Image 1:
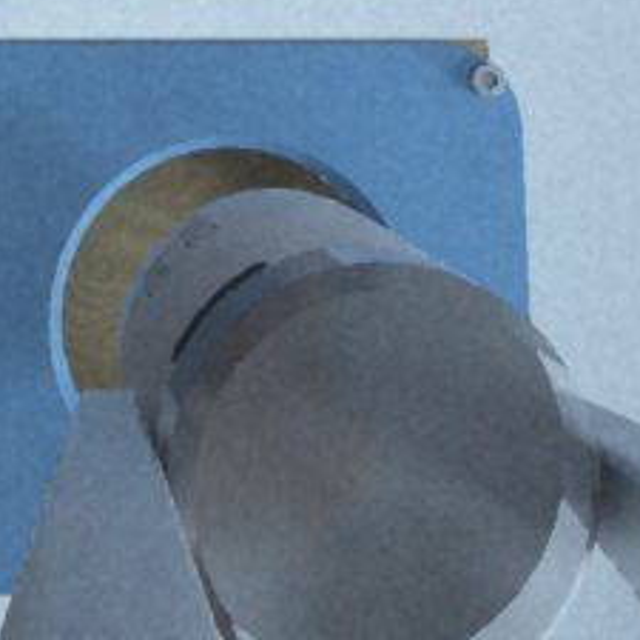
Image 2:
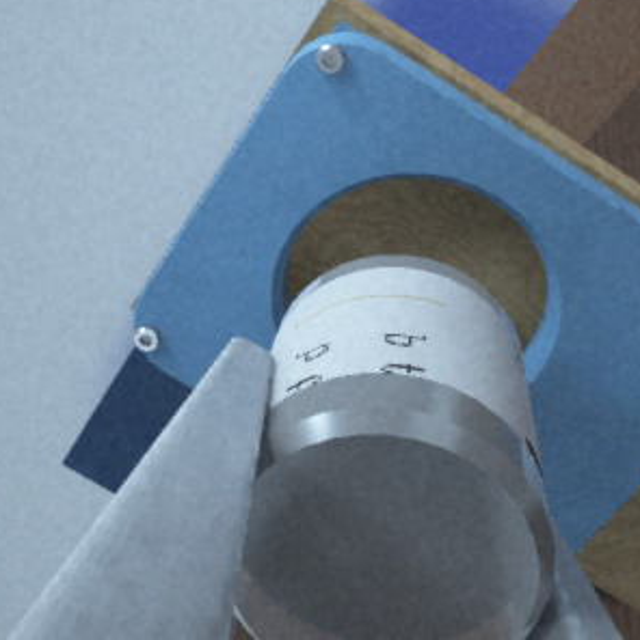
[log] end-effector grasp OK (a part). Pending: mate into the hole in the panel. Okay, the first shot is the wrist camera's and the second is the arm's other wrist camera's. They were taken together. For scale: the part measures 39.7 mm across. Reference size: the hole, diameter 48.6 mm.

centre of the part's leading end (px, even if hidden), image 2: (397, 362)
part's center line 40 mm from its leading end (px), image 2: (381, 550)
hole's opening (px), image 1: (233, 323)
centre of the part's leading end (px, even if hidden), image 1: (271, 344)
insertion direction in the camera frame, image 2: [0.08, -0.30, 0.95]
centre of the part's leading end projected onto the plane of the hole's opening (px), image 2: (402, 308)
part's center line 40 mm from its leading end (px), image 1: (381, 480)
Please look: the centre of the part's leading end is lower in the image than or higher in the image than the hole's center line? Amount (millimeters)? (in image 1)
higher, 1.4 mm
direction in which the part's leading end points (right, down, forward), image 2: [0.07, -0.26, 0.96]
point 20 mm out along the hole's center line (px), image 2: (409, 373)
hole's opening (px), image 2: (414, 307)
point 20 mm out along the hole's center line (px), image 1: (265, 364)
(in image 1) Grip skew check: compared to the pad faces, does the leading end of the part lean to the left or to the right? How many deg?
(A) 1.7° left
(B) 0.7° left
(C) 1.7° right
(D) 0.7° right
A
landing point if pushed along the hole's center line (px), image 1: (244, 313)
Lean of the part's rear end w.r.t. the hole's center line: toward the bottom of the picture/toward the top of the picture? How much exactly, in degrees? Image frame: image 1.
down, 2.3°
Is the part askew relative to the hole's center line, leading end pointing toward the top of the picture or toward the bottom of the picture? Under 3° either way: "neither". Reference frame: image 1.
neither
